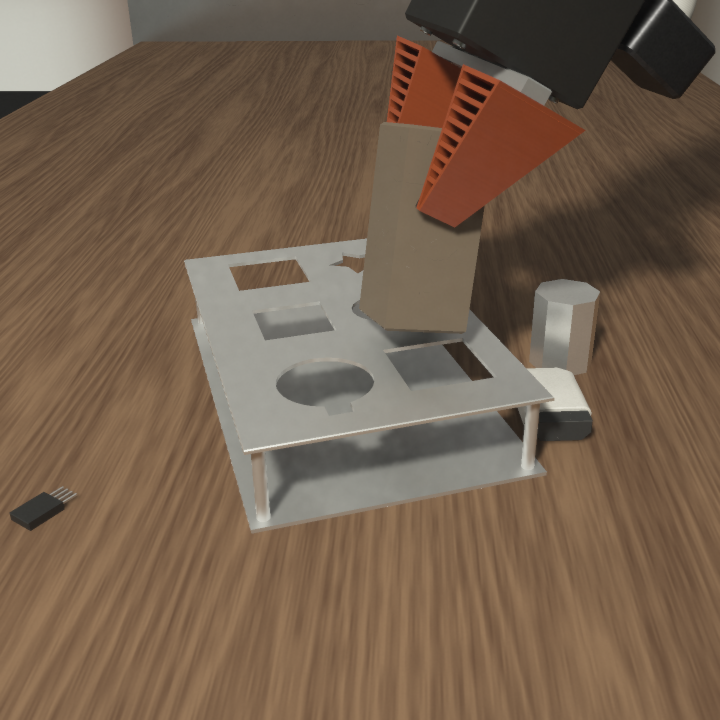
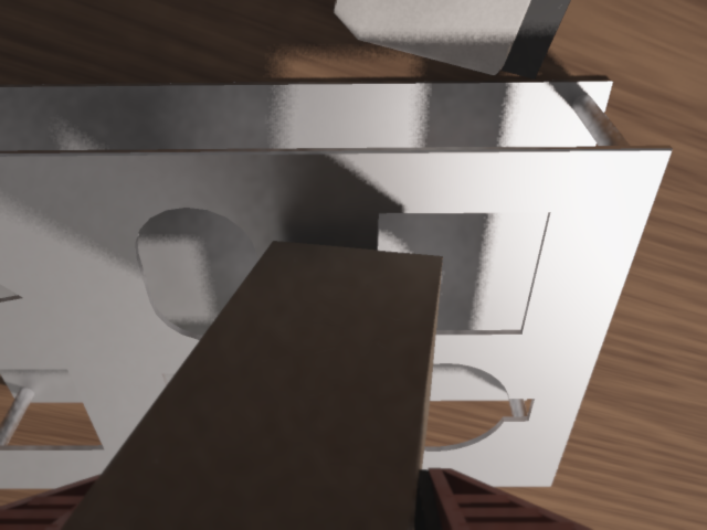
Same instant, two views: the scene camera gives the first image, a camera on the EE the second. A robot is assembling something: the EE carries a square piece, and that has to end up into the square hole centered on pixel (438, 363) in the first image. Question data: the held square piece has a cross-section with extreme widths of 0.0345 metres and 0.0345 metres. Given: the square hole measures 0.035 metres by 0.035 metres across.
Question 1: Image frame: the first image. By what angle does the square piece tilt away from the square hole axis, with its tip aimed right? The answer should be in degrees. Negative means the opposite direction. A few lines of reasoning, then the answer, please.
Tip at (410, 322)
50 mm back along its center line: (426, 200)
If it were straight, that would be at (412, 205)
The difference has a component of 14.1 px right
At about 2.56 px/mm, that's 14.1 / 2.56 = 5.5 mm
Its rear end leans asin(5.5 / 50) = 6° that way, so its tip points left
Answer: -6

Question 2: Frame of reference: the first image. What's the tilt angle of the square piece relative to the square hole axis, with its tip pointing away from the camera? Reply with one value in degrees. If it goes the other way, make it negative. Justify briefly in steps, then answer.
If it were straight, the square piece would be seen about 64° from end-on
It's seen about 78° from end-on
Its rear end leans 78 - 64 = 14° farther from the camera, so its tip points closer to the camera
Answer: -14

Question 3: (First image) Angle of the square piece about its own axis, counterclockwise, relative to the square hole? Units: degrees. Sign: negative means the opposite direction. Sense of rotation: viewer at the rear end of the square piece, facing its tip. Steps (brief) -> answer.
Across its tip, its midline runs from (373, 320) to (446, 324)
Matched to the square hole, that would run from (373, 320) to (446, 324)
So it's rolled about 0°
Answer: 0

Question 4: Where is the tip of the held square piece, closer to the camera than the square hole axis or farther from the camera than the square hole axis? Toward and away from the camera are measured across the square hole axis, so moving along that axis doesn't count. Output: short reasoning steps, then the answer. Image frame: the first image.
The first image: tip at (410, 322), square hole at (438, 363)
The second image: tip at (356, 317), square hole at (456, 279)
Let g be the gap along the axis, d the offset away from the first image's camera, and s the offset to the right in the first image
s ≈ -11.5 mm
In the first image it looks 16.3 mm out along the axis: 0.88 g + 0.48 d + 0.01 s = 16.3
In the second image it looks -22.5 mm across the axis (right is positive): -0.82 d + 0.58 s = -22.5
Solving: g = 8.1 mm, d = 19.3 mm
Answer: Farther

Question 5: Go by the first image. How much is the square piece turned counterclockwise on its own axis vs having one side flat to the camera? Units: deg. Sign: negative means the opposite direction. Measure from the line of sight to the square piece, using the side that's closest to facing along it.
22
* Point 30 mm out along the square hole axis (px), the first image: (440, 293)
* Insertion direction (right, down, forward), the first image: [0.01, 0.88, 0.48]
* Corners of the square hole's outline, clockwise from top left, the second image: (378, 213), (551, 212), (522, 334), (376, 335)
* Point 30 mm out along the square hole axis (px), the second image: (478, 384)
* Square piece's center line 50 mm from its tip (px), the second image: (290, 506)
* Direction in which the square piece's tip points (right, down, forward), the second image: [0.19, -0.45, 0.87]
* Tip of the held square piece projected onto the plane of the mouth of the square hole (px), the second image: (356, 293)
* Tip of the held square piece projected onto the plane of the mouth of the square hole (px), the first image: (410, 340)

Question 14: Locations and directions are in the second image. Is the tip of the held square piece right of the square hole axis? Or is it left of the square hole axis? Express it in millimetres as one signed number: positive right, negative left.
-22.5
